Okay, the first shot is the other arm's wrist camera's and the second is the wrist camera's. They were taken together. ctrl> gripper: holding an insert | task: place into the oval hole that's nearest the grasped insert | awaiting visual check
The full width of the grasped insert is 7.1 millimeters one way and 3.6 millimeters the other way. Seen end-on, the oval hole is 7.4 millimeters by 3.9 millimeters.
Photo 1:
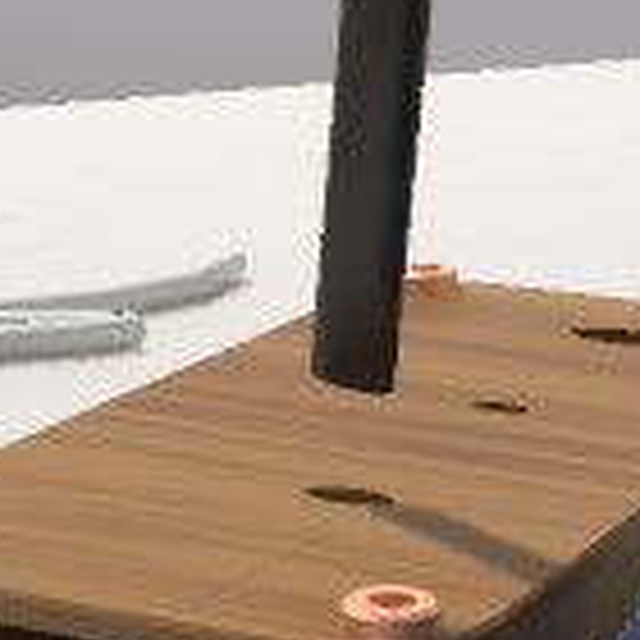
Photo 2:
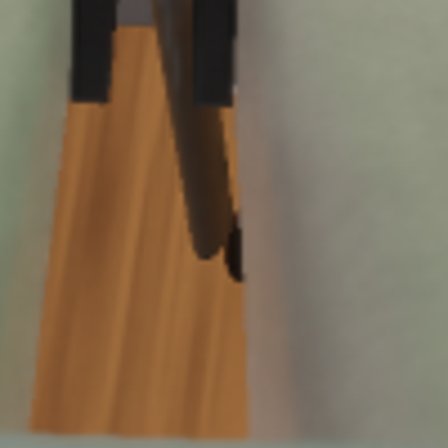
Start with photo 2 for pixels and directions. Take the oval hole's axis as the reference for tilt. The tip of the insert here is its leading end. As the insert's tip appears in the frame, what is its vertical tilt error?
Tip tilted down
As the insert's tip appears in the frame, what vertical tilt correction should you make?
Tip tilted up
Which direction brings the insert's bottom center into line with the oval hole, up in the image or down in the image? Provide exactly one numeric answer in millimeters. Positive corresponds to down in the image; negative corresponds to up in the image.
-0.4
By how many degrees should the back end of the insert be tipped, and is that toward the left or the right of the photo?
7°, toward the left.
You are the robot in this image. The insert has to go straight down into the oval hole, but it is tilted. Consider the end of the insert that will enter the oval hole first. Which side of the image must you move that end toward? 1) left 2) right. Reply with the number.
2
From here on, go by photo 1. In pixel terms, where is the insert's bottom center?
[351, 379]
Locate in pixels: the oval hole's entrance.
[349, 496]
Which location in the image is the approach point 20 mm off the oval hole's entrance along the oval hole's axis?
[352, 234]
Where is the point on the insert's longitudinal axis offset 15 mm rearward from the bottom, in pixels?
[368, 191]
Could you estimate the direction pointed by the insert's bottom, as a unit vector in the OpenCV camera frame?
[-0.09, 0.92, 0.38]
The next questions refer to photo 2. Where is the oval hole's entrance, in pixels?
[244, 242]
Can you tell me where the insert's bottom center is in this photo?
[211, 222]
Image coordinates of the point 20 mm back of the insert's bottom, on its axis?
[198, 127]
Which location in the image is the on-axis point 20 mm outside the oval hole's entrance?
[205, 180]
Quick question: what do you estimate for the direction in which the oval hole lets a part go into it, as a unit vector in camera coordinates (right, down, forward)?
[0.18, 0.41, 0.89]
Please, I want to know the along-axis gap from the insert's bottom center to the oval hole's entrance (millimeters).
8.6
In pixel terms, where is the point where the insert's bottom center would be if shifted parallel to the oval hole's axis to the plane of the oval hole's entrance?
[228, 247]
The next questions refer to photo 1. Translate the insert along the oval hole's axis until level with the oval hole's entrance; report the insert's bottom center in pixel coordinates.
[350, 490]
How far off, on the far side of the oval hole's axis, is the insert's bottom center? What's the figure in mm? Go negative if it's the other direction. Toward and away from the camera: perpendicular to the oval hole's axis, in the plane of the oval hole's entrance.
1.5
